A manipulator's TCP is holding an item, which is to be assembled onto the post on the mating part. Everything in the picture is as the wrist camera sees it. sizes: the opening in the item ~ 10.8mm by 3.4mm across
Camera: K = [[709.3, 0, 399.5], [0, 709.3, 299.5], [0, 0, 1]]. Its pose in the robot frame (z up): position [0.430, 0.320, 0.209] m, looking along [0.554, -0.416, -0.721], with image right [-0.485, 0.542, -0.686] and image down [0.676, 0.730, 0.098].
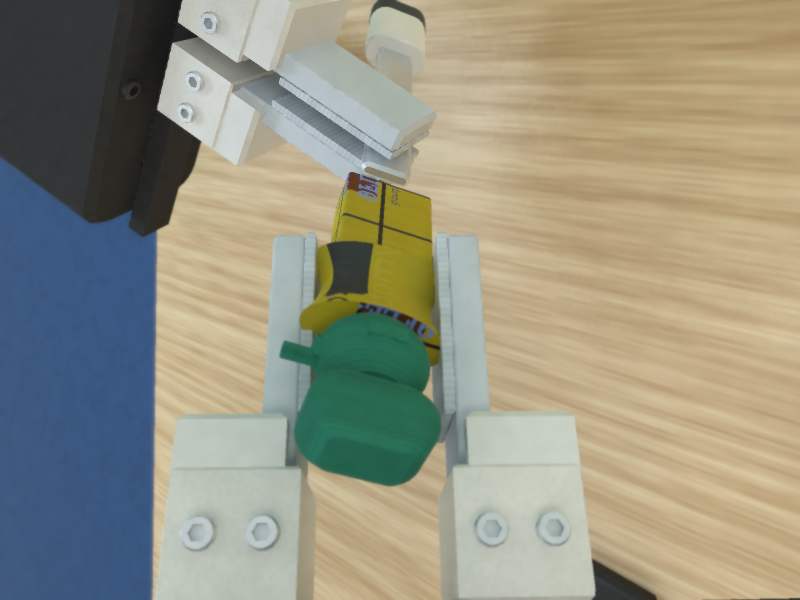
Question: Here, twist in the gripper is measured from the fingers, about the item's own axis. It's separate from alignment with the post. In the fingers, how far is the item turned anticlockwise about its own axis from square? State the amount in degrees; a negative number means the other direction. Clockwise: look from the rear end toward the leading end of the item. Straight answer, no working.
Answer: -19
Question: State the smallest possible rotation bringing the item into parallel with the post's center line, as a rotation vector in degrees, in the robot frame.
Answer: [0, 0, 0]
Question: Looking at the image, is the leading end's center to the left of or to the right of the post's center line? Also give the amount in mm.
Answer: 0 mm
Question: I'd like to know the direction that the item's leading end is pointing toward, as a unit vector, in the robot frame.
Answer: [0.00, -0.77, -0.64]
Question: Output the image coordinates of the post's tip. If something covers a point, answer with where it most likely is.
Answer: [385, 175]
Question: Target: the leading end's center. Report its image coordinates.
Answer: [383, 203]
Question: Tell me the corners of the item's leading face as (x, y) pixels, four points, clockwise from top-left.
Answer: [349, 169], [432, 197], [414, 234], [335, 209]
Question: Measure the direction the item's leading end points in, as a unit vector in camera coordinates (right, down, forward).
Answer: [0.02, -0.63, 0.78]
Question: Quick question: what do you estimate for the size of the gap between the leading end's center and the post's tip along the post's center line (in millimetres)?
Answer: 11
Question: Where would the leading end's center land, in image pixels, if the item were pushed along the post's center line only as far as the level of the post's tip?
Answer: [385, 175]
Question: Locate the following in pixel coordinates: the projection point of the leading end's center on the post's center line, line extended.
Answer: [383, 203]
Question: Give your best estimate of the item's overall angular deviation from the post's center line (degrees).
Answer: 0
